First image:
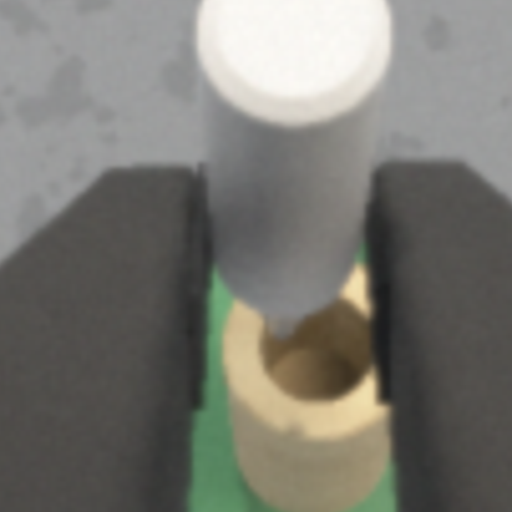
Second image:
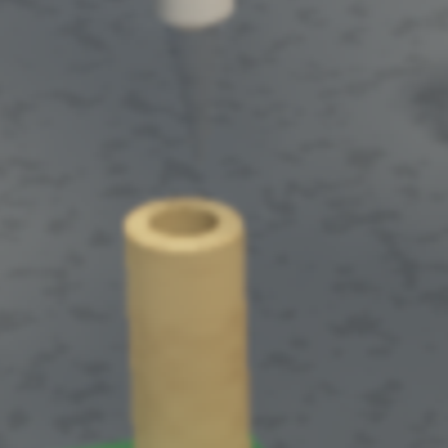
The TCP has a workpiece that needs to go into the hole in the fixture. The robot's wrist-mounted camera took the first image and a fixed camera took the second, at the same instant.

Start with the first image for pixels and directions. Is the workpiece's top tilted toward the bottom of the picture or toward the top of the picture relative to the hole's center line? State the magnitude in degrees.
Up, 1.2 degrees
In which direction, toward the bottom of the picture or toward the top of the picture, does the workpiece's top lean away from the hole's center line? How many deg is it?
Up, 1.2 degrees
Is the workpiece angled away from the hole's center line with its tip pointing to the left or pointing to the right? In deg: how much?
Left, 0.9 degrees
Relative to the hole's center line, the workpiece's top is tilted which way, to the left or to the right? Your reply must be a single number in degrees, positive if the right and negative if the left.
0.9
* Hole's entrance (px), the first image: [317, 346]
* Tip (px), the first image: [281, 328]
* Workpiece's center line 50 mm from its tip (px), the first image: [292, 76]
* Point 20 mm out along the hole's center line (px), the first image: [320, 278]
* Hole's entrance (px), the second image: [183, 222]
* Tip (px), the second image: [199, 160]
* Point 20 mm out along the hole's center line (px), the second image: [178, 74]
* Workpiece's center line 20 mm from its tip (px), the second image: [193, 13]
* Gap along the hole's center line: 7.6 mm
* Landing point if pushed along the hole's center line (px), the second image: [201, 216]
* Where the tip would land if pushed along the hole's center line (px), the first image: [281, 352]
